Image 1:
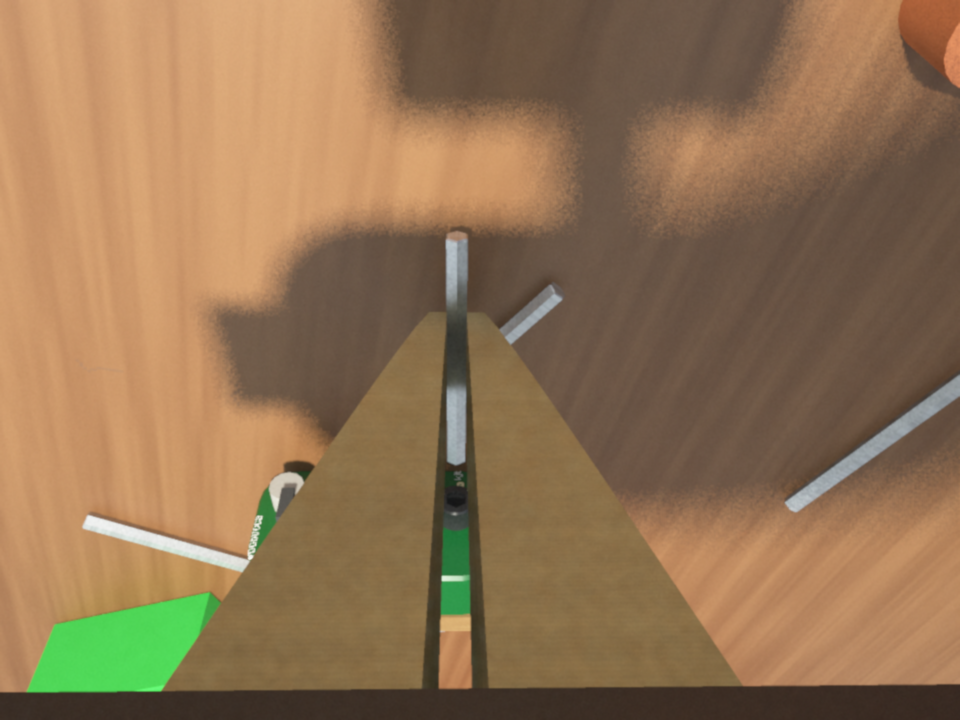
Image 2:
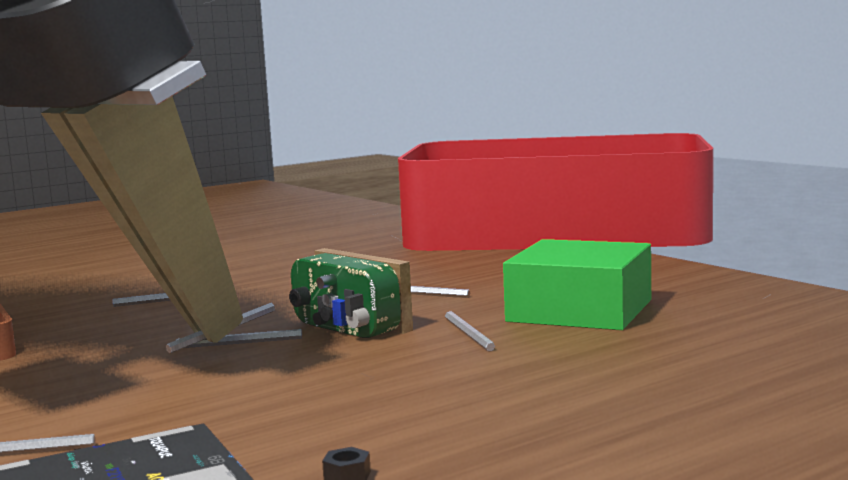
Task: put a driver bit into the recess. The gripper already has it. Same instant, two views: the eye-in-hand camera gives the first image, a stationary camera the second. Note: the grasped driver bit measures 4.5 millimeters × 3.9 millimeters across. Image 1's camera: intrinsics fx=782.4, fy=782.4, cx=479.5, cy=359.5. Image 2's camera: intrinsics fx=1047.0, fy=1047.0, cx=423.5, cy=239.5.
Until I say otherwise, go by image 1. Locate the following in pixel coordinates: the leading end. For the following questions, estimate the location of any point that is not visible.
(456, 458)
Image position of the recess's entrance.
(456, 498)
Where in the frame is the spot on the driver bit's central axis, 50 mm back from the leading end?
(456, 259)
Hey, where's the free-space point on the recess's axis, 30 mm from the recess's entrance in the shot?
(456, 408)
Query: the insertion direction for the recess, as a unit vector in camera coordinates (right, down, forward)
[-0.02, 0.74, 0.67]
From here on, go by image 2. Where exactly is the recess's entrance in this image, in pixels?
(294, 298)
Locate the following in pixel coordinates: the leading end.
(272, 307)
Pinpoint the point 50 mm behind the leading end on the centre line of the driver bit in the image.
(178, 344)
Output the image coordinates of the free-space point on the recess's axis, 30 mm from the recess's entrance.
(240, 312)
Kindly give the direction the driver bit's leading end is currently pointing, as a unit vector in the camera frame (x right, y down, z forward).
[0.69, -0.27, 0.67]
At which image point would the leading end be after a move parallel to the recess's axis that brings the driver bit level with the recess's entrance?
(294, 301)
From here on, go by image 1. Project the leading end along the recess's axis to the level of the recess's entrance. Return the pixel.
(456, 494)
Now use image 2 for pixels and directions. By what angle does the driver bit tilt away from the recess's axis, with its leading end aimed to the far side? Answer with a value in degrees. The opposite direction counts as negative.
-1.7
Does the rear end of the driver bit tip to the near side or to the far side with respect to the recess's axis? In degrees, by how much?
far side, 1.7°
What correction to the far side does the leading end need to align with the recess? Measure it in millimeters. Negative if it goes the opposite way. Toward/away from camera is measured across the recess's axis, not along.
-0.4
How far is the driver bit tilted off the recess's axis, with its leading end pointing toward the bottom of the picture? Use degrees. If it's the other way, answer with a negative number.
-5.7
